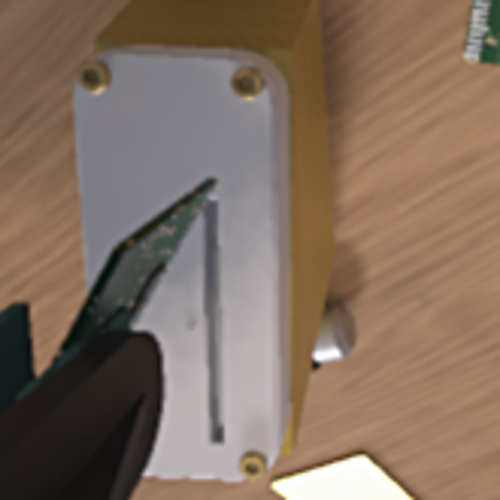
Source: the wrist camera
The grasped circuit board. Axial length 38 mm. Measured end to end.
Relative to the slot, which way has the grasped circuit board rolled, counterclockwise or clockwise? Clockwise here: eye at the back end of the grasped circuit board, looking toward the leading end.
clockwise
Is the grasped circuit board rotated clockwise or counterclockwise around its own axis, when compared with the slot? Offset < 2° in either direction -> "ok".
clockwise
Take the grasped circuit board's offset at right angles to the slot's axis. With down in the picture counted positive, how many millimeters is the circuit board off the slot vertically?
-13.1 mm
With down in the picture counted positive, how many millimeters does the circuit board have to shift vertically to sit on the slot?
13.1 mm
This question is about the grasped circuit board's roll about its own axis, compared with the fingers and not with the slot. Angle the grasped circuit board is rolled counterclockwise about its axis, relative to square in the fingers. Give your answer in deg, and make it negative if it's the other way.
-29
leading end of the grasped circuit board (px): [146, 299]
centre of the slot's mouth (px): [213, 326]
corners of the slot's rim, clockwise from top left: [202, 198], [217, 199], [223, 443], [209, 442]
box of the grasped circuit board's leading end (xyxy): [80, 179, 216, 410]
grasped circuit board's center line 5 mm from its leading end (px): [134, 310]
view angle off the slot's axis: 30°
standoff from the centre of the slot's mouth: 16.5 mm
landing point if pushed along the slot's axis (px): [178, 267]
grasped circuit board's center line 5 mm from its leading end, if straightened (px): [134, 310]
